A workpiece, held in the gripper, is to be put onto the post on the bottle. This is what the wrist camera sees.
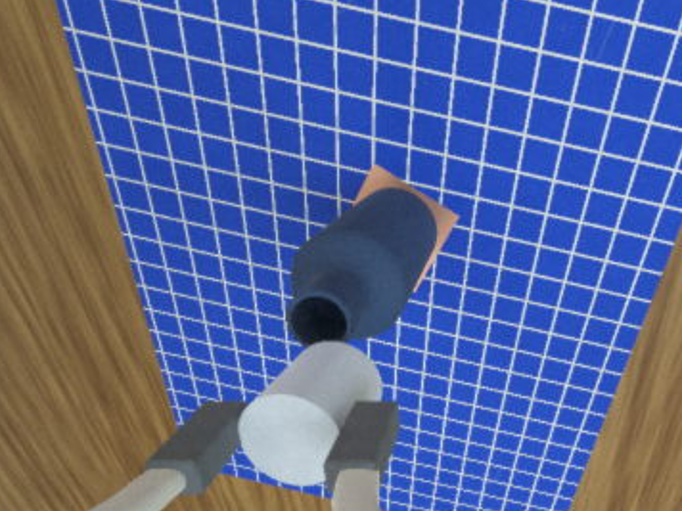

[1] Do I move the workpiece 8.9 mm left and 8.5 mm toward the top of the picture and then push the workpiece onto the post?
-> Not yet. Tilt the workpiece's rear end 5° right, pivoting on its leading end. Then make that move, and push it straight on.
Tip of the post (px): (319, 322)
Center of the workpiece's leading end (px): (338, 381)
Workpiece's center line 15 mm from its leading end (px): (313, 413)
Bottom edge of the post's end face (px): (323, 352)
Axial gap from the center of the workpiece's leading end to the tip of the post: 17.5 mm
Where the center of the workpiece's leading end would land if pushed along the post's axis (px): (356, 351)
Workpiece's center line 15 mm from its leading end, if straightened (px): (319, 413)
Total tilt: 5°
